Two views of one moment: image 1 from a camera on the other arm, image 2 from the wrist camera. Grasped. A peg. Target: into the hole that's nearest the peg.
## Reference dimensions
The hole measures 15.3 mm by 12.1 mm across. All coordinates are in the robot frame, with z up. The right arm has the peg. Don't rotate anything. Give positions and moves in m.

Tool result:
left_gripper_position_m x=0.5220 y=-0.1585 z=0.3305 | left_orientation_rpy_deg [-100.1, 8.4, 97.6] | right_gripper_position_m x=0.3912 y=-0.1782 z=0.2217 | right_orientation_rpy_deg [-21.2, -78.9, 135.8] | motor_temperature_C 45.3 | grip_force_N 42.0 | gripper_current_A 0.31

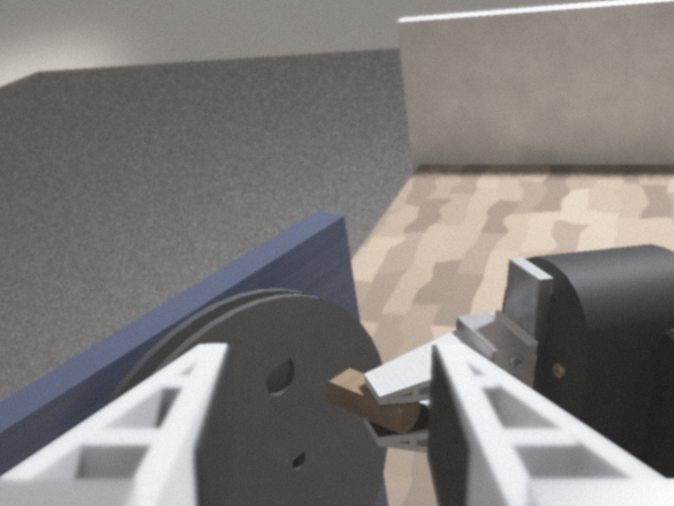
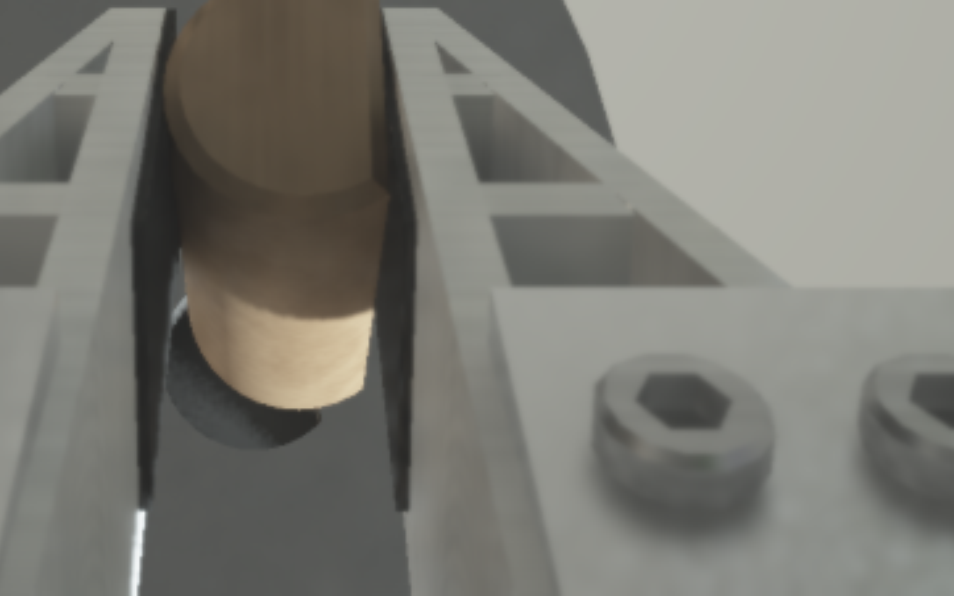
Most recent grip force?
42.0 N
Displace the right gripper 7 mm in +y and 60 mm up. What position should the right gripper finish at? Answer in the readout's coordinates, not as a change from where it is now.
x=0.3912 y=-0.1712 z=0.2817
